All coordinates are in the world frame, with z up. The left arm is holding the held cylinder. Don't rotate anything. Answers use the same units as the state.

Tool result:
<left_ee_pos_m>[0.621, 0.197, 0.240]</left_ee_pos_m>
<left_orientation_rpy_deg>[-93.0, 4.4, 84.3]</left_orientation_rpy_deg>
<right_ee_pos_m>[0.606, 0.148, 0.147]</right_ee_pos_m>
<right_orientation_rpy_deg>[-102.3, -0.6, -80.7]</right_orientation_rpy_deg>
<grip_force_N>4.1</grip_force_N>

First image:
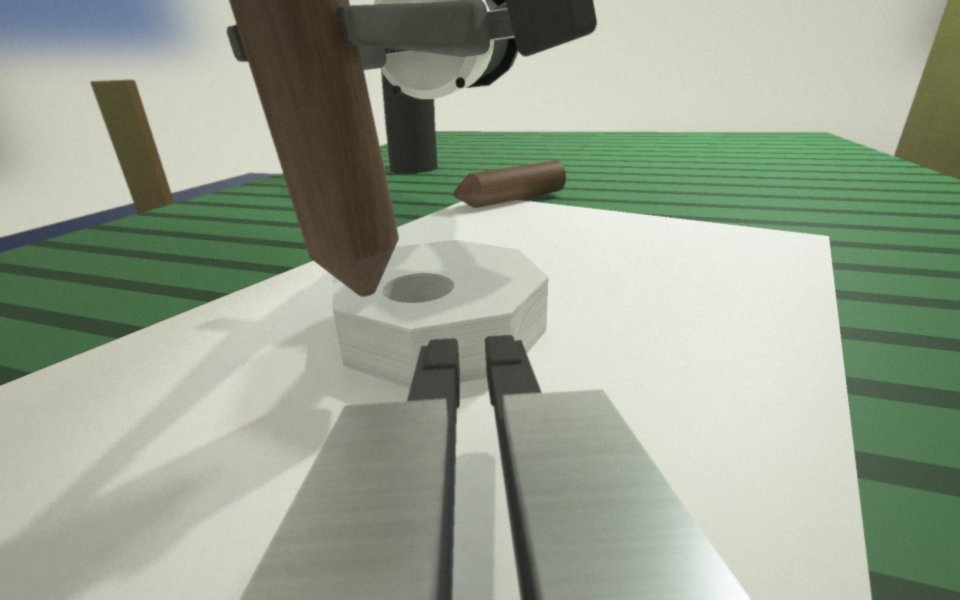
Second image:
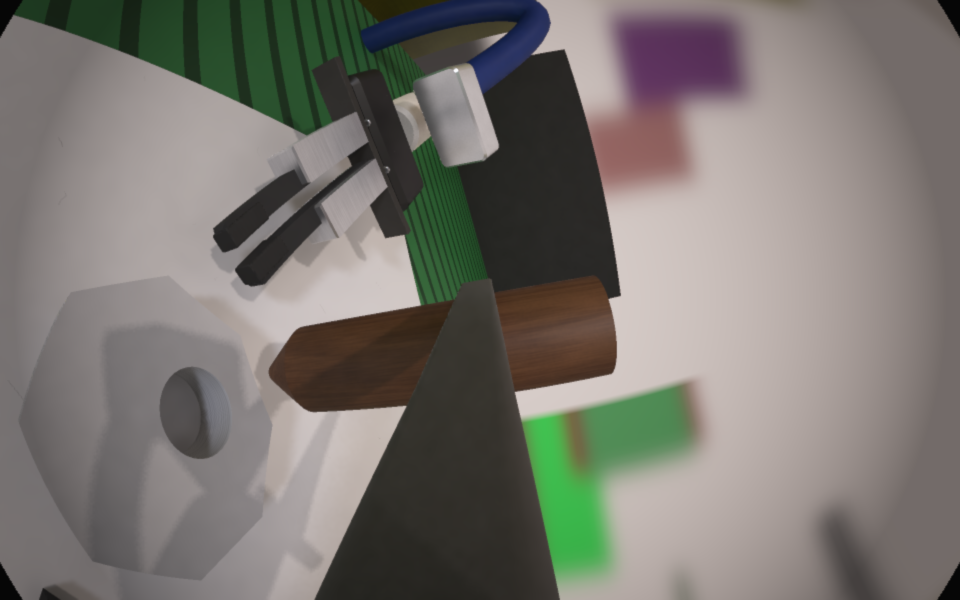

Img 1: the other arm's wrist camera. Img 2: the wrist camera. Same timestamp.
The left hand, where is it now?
[0.621, 0.197, 0.240]
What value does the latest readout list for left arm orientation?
[-93.0, 4.4, 84.3]
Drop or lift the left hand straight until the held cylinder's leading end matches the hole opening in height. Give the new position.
[0.621, 0.197, 0.228]
